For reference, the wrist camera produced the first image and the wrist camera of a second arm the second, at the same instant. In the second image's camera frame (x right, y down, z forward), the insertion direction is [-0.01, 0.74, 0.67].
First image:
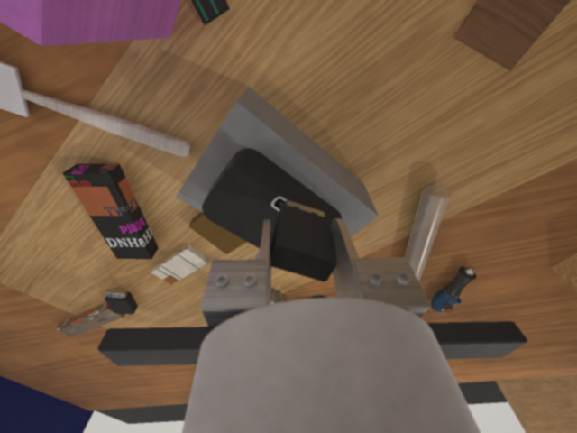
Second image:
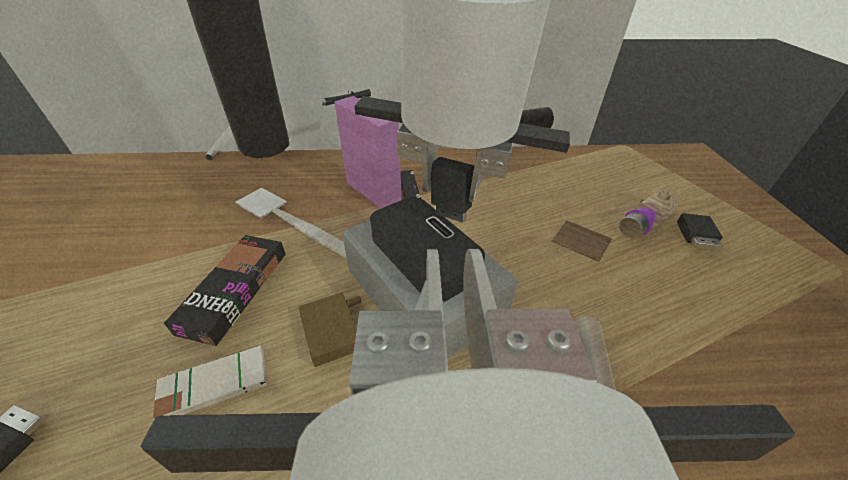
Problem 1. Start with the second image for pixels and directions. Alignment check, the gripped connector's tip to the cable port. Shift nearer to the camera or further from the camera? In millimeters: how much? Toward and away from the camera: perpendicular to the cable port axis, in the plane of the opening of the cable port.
nearer, 4.3 mm

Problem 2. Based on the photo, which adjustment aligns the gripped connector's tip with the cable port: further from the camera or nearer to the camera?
nearer

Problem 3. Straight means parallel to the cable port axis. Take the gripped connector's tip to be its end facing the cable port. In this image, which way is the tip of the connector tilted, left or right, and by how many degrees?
Right, 2.6 degrees

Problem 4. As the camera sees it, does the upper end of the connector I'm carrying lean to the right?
No

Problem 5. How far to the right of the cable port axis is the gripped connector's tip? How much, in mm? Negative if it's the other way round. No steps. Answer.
7.1

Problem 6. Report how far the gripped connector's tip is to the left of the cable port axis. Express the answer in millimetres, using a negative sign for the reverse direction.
-7.1

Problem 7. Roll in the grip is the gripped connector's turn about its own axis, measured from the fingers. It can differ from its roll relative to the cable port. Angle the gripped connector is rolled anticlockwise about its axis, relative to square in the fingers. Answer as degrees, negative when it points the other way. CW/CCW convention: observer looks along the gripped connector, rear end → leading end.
-17.7

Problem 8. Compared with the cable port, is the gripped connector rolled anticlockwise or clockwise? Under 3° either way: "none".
anticlockwise

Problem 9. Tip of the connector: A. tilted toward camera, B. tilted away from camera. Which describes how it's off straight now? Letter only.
A

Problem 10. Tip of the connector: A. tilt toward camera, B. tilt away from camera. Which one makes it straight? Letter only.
B

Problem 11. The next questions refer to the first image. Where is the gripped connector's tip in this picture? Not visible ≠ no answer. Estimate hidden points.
[303, 210]

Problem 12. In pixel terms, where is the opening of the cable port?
[291, 211]

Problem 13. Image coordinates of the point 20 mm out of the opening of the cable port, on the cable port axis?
[291, 236]

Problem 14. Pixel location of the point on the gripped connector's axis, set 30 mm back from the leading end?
[302, 250]

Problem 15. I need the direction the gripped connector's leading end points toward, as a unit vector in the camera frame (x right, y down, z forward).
[0.09, -0.55, 0.83]

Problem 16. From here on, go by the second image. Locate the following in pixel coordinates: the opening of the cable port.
[439, 227]

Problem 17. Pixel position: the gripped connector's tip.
[451, 216]

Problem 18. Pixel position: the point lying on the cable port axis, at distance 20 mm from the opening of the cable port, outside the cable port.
[441, 203]

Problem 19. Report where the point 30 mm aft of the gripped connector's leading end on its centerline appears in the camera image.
[451, 176]

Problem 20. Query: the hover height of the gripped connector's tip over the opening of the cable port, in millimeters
6.2 mm

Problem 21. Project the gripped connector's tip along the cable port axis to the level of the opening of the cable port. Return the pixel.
[450, 223]

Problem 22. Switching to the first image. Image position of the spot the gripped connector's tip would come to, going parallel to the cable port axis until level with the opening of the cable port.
[303, 203]
